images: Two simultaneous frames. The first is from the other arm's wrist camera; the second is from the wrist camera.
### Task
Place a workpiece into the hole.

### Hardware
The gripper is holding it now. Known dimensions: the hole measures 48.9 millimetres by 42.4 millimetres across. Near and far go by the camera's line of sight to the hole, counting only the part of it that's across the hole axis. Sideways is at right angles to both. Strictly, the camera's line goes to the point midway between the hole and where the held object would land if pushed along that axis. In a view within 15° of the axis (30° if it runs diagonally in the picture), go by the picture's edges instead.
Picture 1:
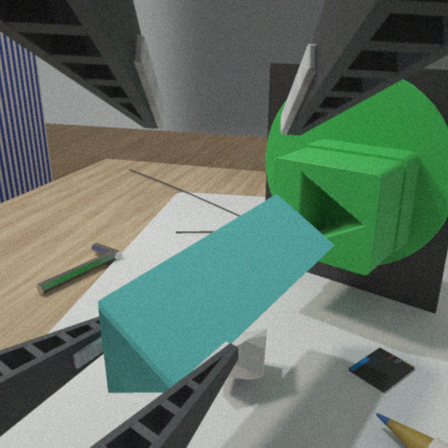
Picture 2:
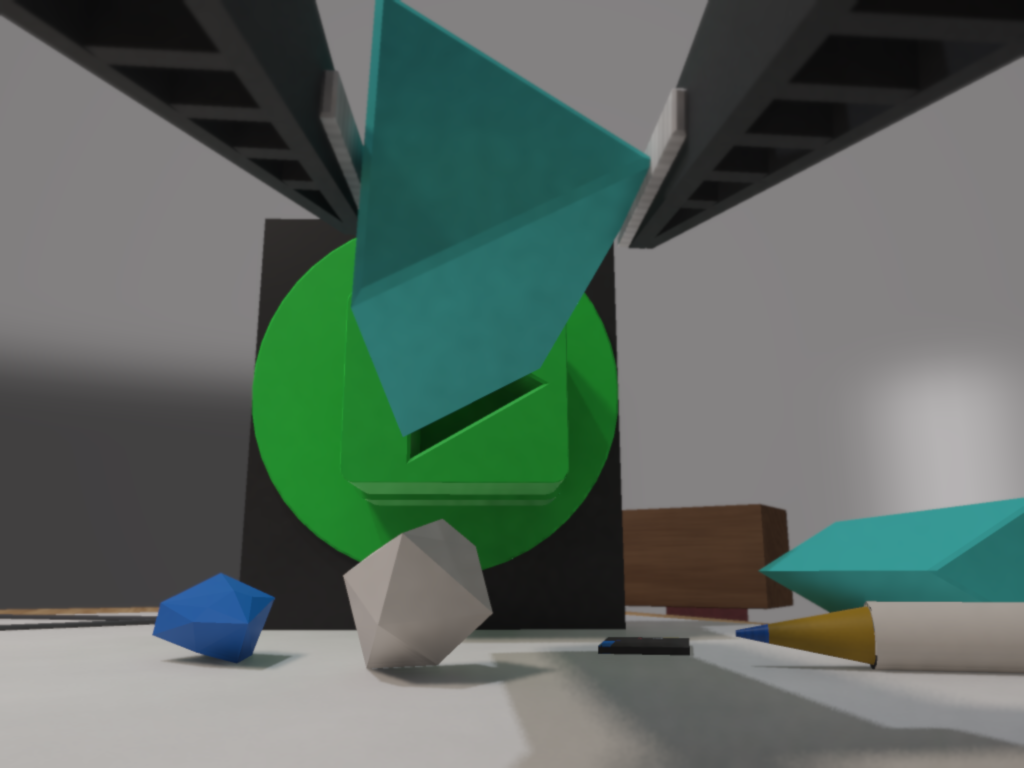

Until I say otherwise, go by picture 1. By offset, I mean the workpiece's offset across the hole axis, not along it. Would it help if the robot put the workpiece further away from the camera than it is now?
No
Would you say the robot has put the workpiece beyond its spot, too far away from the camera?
Yes
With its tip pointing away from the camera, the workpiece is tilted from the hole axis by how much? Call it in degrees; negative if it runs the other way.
1
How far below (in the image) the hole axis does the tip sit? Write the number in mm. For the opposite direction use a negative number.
1
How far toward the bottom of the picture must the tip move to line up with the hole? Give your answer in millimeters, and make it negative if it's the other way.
-1
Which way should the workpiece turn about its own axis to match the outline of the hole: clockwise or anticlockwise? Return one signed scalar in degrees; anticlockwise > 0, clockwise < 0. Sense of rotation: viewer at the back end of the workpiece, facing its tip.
2
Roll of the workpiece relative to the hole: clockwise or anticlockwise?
Clockwise
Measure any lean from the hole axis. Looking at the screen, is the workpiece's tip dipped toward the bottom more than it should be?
No
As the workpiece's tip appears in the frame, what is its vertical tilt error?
Tip tilted up
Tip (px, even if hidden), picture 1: [294, 232]
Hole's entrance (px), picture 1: [319, 215]
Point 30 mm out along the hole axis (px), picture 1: [295, 229]
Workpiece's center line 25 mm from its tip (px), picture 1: [273, 249]
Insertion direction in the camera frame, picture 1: [0.61, -0.27, 0.75]
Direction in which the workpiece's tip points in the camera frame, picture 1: [0.56, -0.32, 0.76]
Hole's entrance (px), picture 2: [455, 382]
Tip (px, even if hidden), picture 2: [452, 364]
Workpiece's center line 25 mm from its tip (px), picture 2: [453, 343]
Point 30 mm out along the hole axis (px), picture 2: [452, 359]
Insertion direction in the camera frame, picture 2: [-0.03, 0.22, 0.97]
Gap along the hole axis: 31 mm
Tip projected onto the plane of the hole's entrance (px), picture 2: [456, 388]
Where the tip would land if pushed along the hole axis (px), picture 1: [319, 217]
